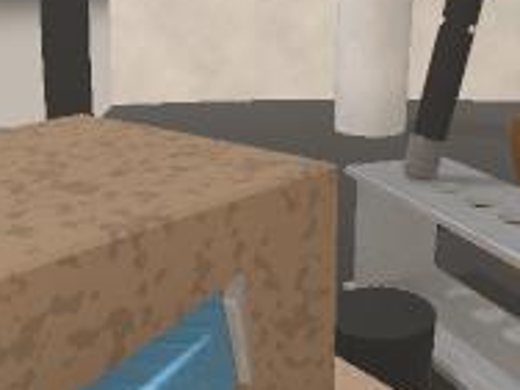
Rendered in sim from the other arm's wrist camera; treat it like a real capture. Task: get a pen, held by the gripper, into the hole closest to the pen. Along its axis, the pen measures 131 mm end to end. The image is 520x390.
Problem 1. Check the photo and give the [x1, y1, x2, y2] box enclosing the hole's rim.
[404, 169, 440, 179]
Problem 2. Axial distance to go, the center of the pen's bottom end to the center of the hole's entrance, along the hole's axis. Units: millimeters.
1.0 mm
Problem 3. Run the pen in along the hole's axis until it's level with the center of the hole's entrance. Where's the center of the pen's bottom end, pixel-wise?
(418, 178)
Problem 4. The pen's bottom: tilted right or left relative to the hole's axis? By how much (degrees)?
left, 11 degrees
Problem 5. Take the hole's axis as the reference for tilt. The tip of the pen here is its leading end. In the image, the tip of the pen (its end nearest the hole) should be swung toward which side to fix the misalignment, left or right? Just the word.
right
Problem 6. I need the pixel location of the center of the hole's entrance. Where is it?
(422, 174)
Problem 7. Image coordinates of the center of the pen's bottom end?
(418, 175)
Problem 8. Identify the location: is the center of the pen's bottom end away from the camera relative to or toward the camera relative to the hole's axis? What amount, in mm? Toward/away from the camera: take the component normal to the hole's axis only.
Unclear from this view: somewhere between 11.0 mm toward and 3.0 mm away. A closer look or another angle would help.
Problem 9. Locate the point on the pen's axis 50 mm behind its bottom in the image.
(460, 18)
